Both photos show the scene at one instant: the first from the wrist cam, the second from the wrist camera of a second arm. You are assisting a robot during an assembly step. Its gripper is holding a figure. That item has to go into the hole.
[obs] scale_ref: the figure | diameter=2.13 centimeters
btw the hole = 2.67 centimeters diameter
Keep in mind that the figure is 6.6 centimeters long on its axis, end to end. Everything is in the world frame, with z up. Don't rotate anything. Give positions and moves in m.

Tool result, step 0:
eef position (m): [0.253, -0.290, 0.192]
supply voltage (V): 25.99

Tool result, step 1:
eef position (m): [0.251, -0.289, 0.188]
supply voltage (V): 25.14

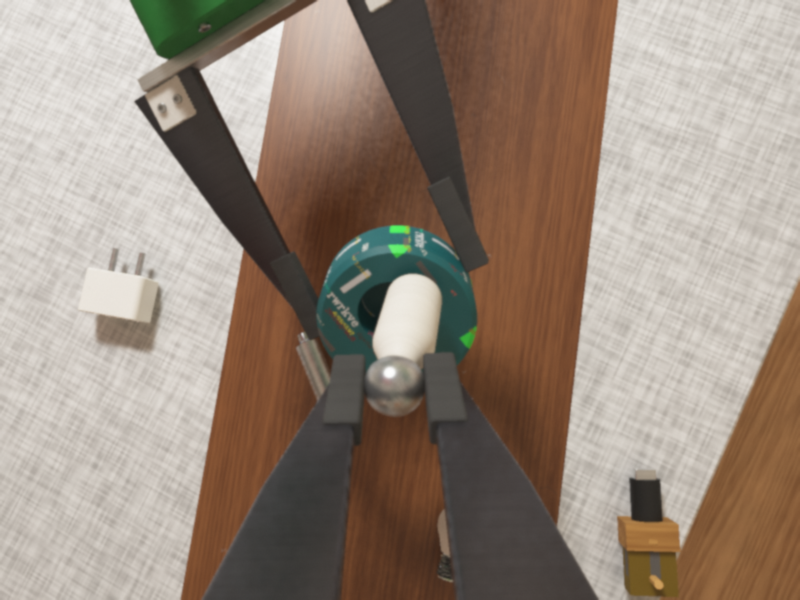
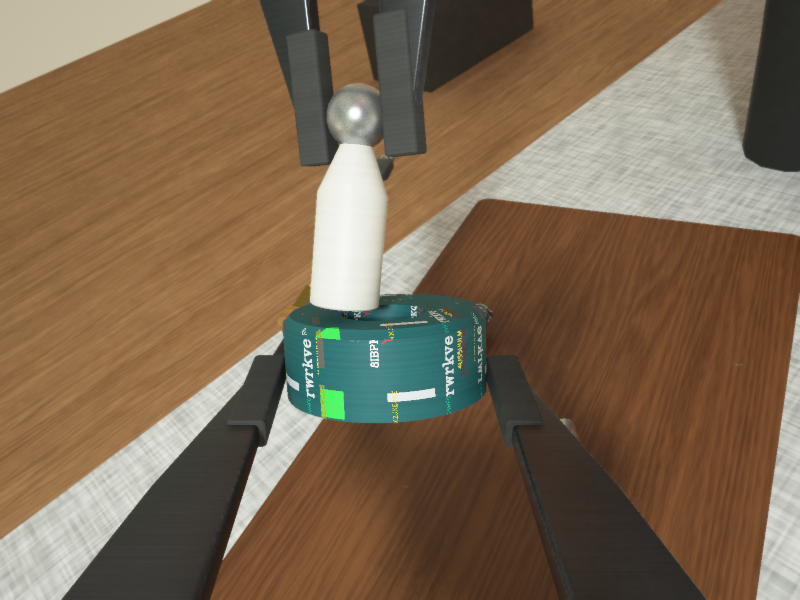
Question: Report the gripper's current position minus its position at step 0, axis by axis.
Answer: [-0.002, 0.001, -0.004]
